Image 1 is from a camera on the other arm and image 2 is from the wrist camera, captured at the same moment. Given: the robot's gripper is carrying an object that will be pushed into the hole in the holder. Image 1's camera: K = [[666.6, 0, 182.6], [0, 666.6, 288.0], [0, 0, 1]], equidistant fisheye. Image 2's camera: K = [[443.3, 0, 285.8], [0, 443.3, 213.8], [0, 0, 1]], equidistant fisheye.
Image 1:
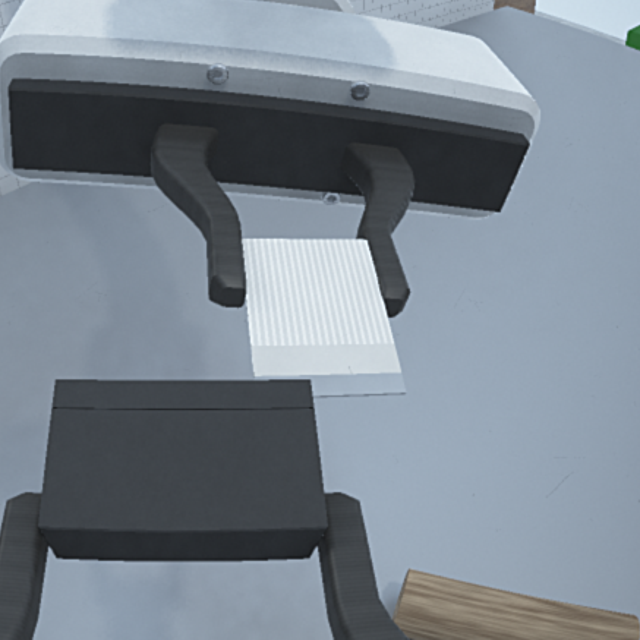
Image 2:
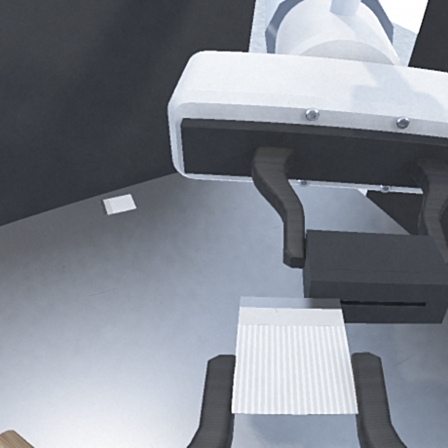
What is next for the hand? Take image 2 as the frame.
Move the object 23 mm right and 7 mm away from the camera. Then push it straight in.
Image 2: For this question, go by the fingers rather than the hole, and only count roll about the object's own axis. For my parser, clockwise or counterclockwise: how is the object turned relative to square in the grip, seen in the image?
clockwise
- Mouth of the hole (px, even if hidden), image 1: (183, 404)
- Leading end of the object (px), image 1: (333, 396)
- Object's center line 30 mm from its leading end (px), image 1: (308, 258)
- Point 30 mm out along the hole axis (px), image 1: (183, 264)
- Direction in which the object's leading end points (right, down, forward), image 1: [0.02, 0.76, -0.65]
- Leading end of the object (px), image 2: (290, 298)
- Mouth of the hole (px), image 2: (381, 304)
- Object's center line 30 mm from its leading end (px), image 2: (295, 394)
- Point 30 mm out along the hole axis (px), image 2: (404, 396)
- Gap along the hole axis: 0 mm
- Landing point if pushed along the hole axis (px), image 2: (290, 297)
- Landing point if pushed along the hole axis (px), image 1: (333, 398)
